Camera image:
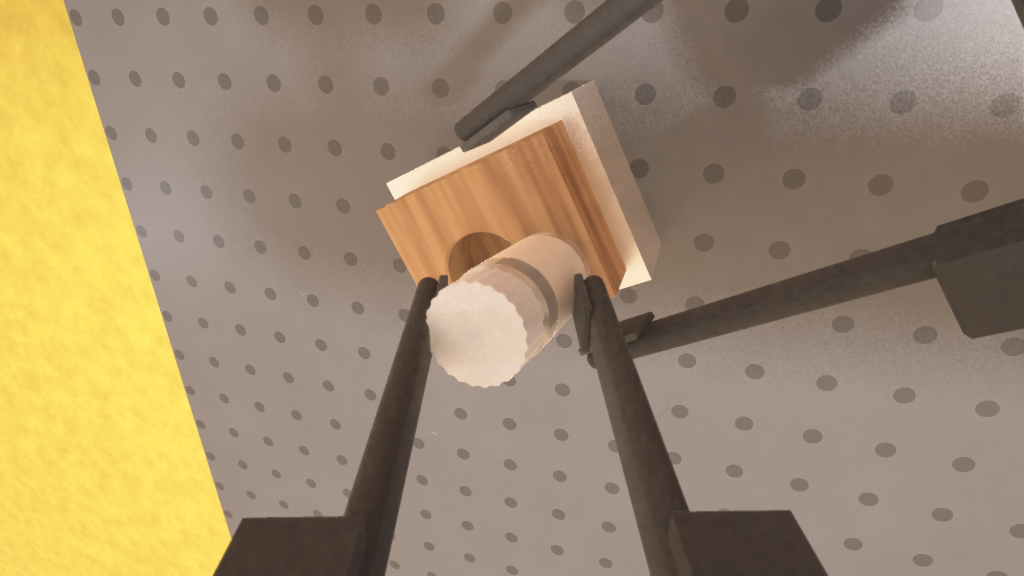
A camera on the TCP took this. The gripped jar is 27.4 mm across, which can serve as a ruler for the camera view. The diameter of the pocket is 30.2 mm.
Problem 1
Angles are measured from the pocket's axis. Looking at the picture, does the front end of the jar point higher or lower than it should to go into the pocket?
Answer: lower

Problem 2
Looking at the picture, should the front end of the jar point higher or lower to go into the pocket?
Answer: higher

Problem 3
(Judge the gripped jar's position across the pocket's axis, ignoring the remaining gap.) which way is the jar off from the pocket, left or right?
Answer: right

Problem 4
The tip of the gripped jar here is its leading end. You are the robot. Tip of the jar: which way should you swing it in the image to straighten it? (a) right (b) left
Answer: b

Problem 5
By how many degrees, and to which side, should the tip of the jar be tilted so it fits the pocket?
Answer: 3° to the left

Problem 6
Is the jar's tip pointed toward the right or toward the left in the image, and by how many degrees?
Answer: Toward the right, 3°

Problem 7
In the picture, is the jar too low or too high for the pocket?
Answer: It's too high in the picture.

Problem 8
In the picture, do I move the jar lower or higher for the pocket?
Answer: Move it lower in the picture.
